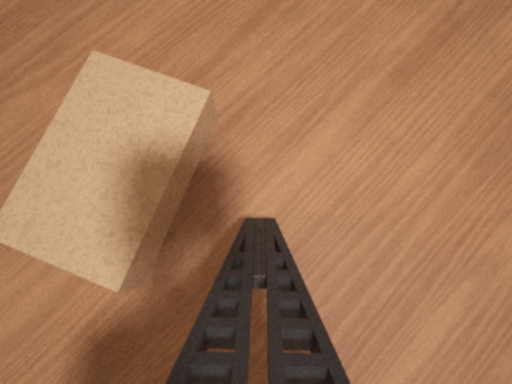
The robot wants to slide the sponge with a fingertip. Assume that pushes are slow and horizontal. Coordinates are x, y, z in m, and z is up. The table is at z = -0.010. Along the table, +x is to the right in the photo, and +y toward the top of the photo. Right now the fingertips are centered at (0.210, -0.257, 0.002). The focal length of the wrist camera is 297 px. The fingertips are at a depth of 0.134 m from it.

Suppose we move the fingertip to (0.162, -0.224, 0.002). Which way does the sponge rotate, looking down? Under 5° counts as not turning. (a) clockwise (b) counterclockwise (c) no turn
b

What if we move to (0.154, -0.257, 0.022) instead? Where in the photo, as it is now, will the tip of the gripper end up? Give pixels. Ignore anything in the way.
(114, 217)

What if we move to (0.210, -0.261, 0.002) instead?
(260, 232)

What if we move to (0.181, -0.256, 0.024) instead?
(183, 215)
